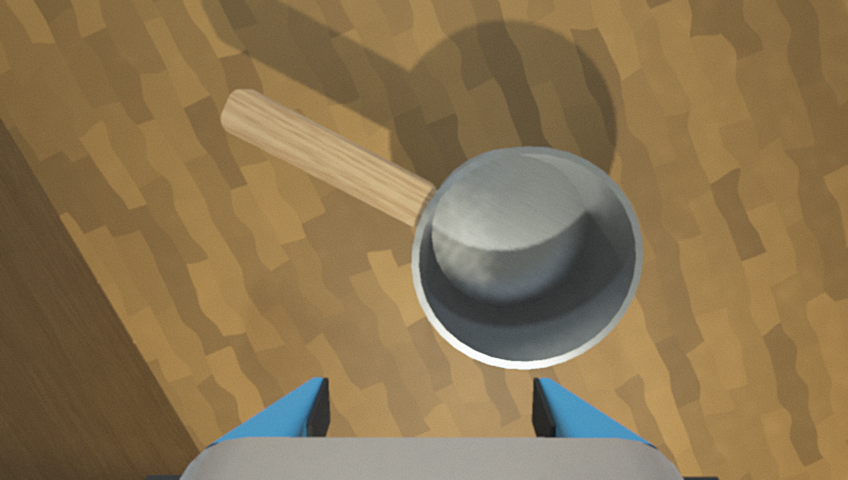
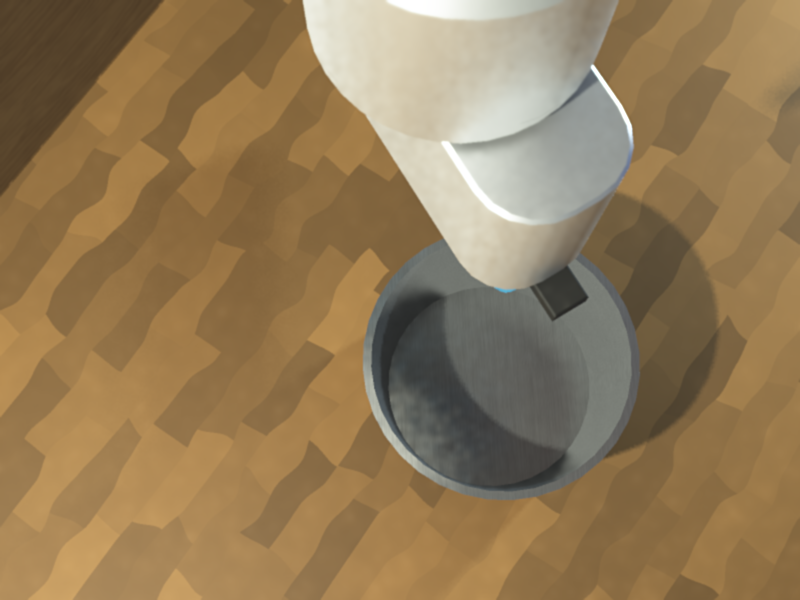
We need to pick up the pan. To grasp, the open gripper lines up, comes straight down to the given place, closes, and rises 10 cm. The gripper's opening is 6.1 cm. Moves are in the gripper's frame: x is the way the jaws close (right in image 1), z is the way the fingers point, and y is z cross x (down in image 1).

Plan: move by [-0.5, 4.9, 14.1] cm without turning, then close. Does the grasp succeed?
No.

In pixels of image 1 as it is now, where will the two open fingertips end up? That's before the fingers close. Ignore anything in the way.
[367, 351] and [477, 351]

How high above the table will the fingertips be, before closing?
5.0 cm

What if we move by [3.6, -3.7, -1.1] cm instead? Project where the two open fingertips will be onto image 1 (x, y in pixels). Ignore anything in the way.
[452, 294] and [681, 294]

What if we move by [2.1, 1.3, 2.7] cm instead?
[402, 393] and [576, 393]

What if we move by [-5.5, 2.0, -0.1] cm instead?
[156, 457] and [353, 458]

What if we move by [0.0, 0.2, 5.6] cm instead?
[353, 332] and [508, 332]

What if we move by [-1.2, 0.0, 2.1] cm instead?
[303, 368] and [485, 368]

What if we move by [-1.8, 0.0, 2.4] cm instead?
[289, 364] and [468, 364]
